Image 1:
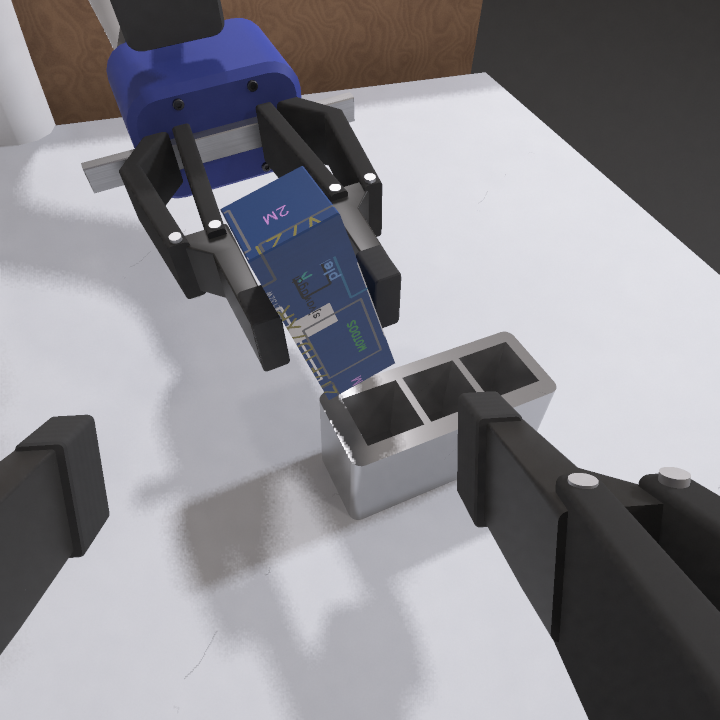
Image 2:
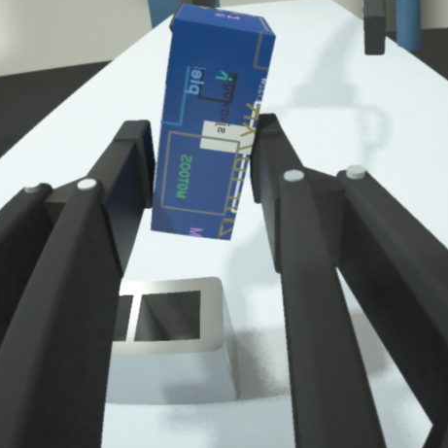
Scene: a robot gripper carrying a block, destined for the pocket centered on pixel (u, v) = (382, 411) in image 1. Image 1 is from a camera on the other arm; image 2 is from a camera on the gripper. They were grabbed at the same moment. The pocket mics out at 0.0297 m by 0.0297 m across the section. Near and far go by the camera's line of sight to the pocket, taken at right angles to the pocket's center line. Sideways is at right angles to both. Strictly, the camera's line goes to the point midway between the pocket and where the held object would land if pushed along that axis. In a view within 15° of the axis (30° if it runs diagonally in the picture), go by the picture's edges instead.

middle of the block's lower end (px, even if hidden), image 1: (347, 357)
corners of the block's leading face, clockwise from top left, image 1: (303, 350), (363, 317), (393, 363), (330, 399)
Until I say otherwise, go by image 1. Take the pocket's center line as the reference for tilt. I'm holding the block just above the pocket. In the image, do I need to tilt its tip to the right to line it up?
No
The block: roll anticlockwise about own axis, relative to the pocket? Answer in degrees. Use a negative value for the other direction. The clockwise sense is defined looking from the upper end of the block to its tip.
0
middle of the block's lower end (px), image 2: (191, 212)
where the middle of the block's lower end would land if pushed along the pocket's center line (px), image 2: (215, 302)
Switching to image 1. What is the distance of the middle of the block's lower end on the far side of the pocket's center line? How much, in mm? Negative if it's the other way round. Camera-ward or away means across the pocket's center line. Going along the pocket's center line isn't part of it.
-15
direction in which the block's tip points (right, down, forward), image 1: [0.25, 0.56, 0.79]
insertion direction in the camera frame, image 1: [-0.03, 0.66, 0.75]
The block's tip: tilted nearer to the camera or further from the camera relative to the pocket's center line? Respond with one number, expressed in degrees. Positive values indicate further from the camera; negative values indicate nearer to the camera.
7
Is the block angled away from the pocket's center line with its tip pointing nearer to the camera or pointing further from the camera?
further
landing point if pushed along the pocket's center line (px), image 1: (345, 435)
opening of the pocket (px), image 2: (168, 315)
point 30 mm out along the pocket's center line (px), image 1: (386, 370)
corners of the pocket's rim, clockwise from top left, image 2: (141, 294), (200, 290), (200, 339), (133, 341)
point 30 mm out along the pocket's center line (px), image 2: (151, 271)
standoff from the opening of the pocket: 55 mm
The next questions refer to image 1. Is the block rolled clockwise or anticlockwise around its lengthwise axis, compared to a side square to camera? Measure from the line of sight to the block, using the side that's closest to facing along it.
anticlockwise
